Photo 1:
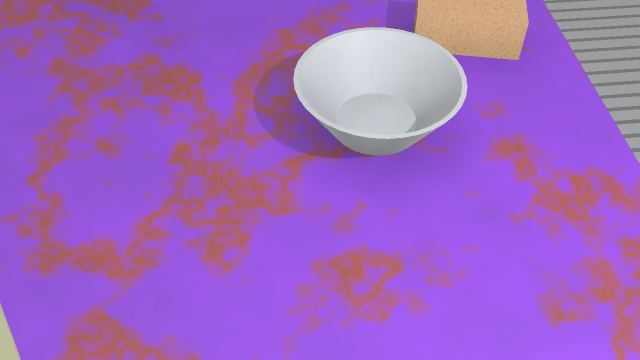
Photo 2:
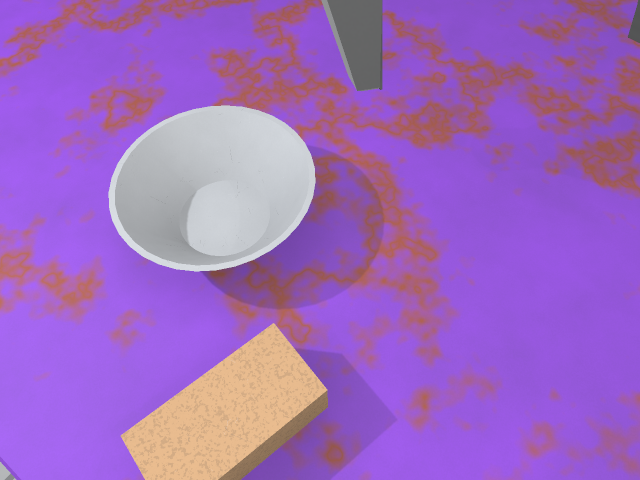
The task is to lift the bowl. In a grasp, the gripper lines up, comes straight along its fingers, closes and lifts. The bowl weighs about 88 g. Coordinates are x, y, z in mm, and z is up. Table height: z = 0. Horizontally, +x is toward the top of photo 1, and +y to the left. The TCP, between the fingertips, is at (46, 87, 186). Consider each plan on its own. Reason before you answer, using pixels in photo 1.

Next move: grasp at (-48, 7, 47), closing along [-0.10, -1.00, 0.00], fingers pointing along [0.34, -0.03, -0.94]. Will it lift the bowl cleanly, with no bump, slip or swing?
Open fingertips: (407, 35) and (504, 41)
Their height above the table: 47 mm
Way in: clear.
Between the pads: nothing. They close 3 mm short of it.
Answer: No.

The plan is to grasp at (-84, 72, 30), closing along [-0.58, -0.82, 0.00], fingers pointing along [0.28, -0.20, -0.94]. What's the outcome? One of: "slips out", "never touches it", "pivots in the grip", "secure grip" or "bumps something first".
Open fingertips: (324, 71) and (408, 109)
Their height above the table: 30 mm
Way in: a finger hits the bowl at (312, 67).
Answer: bumps something first
